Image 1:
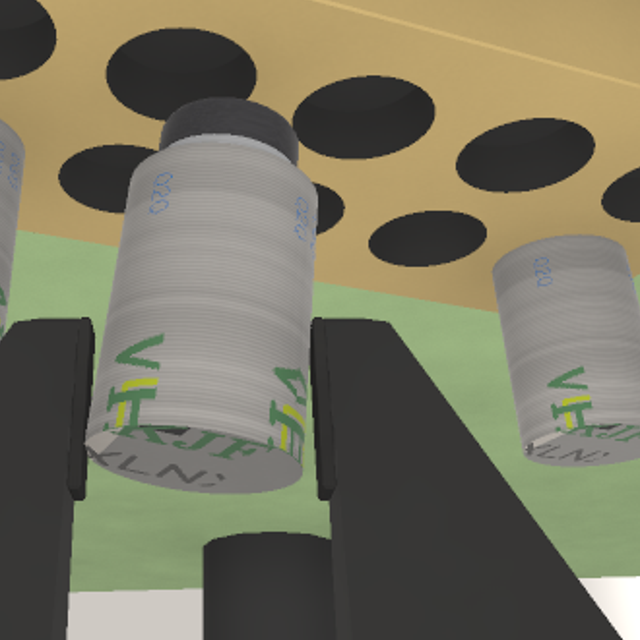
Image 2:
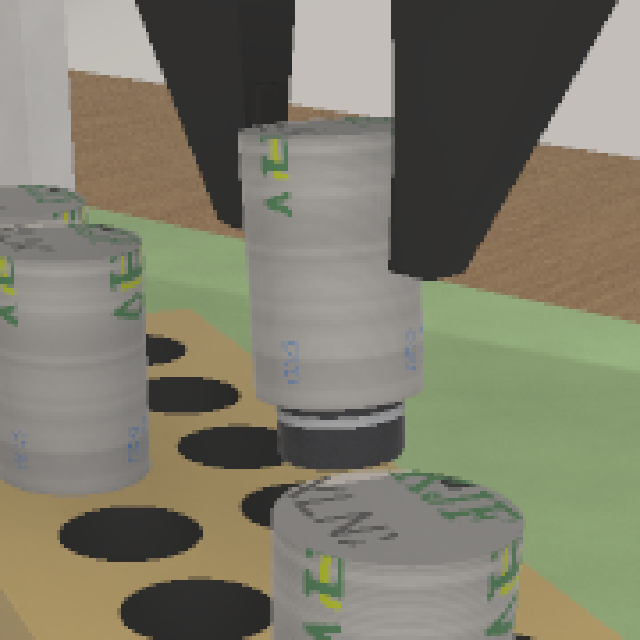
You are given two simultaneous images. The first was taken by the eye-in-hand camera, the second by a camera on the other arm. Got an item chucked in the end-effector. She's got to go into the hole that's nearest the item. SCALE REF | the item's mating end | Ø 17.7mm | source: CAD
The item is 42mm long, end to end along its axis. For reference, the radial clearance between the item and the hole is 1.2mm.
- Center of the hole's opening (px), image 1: (181, 78)
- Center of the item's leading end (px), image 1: (230, 137)
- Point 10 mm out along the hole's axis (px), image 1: (180, 139)
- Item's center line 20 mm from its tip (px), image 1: (214, 275)
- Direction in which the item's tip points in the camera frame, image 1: [0.11, -0.85, 0.52]
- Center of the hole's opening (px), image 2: (309, 507)
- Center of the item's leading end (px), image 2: (342, 453)
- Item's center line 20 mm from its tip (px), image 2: (335, 307)
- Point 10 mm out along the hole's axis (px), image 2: (310, 441)
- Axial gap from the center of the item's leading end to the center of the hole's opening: 10 mm
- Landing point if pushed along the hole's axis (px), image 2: (340, 519)
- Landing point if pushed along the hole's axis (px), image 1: (229, 77)
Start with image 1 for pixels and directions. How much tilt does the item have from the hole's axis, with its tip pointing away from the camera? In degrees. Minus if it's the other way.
0.3
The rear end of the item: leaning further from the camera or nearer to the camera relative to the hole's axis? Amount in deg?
0.3 deg nearer
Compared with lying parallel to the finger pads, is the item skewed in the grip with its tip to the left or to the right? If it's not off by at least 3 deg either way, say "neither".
Right
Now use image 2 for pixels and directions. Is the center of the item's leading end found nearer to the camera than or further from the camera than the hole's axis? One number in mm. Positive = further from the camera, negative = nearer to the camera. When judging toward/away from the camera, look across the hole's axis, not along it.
-4
